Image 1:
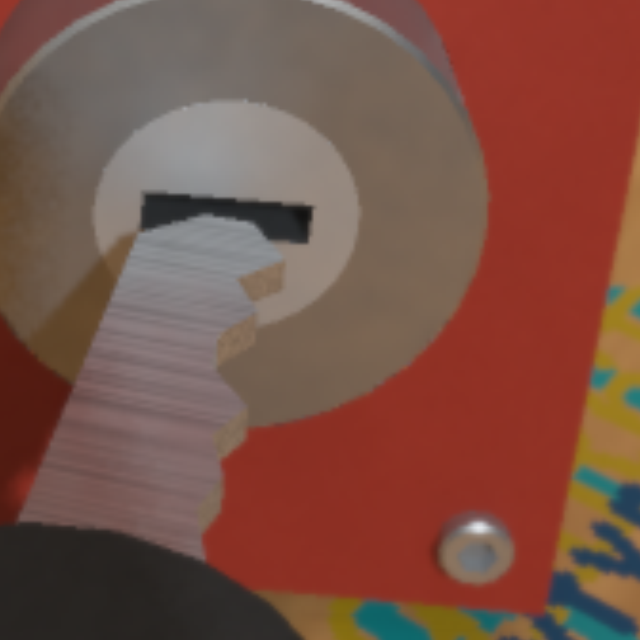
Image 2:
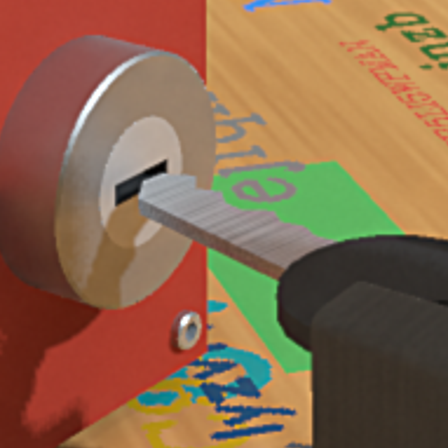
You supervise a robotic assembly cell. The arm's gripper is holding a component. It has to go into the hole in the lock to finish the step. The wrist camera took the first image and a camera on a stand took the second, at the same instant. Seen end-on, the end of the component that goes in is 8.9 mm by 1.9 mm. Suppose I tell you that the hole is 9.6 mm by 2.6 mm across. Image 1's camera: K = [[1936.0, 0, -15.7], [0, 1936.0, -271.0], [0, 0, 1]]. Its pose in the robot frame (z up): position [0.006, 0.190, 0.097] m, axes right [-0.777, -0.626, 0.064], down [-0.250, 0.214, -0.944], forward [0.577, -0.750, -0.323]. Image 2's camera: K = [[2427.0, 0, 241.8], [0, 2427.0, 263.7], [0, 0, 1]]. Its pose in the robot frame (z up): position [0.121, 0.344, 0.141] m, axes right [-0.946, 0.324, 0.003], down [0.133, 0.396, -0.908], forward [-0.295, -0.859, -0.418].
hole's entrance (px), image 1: (226, 217)
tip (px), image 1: (227, 233)
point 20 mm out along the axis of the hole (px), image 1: (255, 456)
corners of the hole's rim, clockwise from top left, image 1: (143, 190), (313, 205), (308, 244), (139, 229)
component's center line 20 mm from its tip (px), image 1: (150, 461)
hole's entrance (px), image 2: (141, 182)
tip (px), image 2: (153, 185)
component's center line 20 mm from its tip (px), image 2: (272, 241)
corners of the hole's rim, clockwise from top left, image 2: (114, 185), (167, 158), (167, 179), (115, 206)
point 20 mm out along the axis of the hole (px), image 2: (290, 224)
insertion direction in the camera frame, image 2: [-0.82, -0.24, 0.52]
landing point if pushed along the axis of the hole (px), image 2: (141, 181)
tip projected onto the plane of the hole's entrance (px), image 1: (225, 216)
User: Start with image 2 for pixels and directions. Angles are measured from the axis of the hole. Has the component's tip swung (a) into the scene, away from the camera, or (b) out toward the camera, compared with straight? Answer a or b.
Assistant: a
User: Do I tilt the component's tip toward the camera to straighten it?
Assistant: Yes.
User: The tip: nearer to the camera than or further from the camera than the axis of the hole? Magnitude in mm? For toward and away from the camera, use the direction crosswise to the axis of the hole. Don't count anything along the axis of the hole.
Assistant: 0 mm
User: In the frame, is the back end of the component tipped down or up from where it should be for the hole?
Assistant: down
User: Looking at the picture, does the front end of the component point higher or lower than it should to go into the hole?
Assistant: higher
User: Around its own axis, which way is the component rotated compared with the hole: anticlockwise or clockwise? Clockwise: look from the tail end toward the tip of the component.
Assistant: anticlockwise
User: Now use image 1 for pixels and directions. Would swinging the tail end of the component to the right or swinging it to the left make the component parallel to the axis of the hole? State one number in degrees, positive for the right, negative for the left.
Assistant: 14
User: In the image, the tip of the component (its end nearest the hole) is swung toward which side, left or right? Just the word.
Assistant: right
